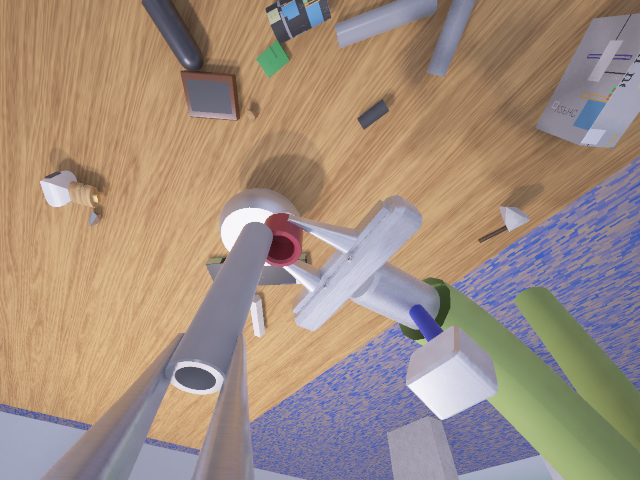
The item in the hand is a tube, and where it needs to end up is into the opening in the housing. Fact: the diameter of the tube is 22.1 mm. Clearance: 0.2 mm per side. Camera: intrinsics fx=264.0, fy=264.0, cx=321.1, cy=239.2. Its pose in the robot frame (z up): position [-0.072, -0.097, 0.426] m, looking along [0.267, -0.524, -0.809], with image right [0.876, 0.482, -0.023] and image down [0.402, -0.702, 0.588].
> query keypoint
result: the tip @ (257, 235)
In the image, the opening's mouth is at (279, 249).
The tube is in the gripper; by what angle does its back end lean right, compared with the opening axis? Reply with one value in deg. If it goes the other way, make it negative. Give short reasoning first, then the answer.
Tip at (257, 235)
50 mm back along its center line: (237, 282)
If it were straight, that would be at (238, 284)
The difference has a component of 2.1 px left
At about 1.9 px/mm, that's 2.1 / 1.9 = 1.1 mm
Its back end leans asin(1.1 / 50) = 1° that way, so its tip points right
So: -1

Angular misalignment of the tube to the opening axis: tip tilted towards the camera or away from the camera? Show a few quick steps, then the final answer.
If it were straight, the tube would be seen about 35° from end-on
It's seen about 33° from end-on
Its back end leans 35 - 33 = 2° towards the camera, so its tip points away from the camera
So: Away

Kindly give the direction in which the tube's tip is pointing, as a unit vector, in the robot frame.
[0.03, -0.08, -1.00]

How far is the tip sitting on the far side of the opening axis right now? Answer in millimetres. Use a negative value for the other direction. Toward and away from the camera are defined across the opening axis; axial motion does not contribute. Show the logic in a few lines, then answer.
Tip at (257, 235), opening at (279, 249)
Gap along the axis ≈ 0.7 mm
Pushed straight in, it lands at (257, 234)
Its miss has a component of 8.2 px towards the camera
Scale that way ≈ 1.13 px/mm
Offset = 8.2 / 1.13 = 7.3 mm
So: -7.3

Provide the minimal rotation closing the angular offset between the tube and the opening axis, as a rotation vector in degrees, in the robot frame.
[1, 2, 0]

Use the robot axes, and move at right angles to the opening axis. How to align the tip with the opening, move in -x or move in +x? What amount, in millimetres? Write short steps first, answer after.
Move right ≈ 17.6 mm, along [0.99, 0.16, -0.01]
Move away from the camera ≈ 7.3 mm, along [0.16, -0.99, 0.05]
x: 17.6 × 0.99 + 7.3 × 0.16 = 18.6 mm
So: +x, 18.6 mm

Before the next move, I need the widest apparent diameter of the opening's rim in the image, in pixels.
31 px

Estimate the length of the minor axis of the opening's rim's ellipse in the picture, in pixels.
25 px

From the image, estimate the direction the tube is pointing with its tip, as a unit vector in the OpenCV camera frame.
[0.01, -0.52, 0.85]

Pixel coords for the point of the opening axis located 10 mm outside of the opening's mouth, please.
(277, 258)

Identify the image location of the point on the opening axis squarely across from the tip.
(278, 250)
